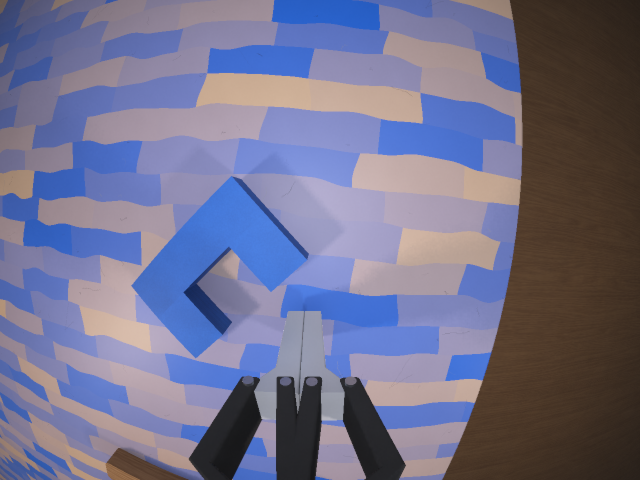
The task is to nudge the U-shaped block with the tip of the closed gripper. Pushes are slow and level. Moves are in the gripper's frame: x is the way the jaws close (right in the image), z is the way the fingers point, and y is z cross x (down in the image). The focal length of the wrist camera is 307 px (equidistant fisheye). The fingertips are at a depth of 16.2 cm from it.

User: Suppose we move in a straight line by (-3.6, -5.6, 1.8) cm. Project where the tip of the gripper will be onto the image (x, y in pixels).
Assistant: (234, 219)

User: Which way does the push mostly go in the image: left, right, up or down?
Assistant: up

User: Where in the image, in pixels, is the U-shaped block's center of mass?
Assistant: (210, 265)

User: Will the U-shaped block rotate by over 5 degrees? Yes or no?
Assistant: Yes
